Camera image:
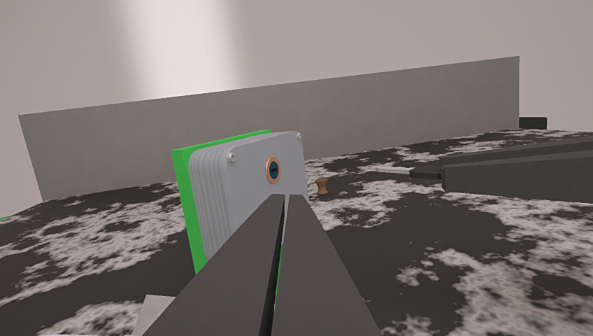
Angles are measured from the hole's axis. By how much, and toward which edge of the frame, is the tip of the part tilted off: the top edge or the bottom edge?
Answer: 4.2° toward the top edge
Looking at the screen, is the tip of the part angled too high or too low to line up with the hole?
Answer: Too high
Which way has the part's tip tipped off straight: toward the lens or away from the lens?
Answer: Away from the lens, by 19.3°.
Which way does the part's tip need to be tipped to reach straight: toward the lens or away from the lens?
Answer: Toward the lens, by 19.3°.
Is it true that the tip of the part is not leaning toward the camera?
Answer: Yes
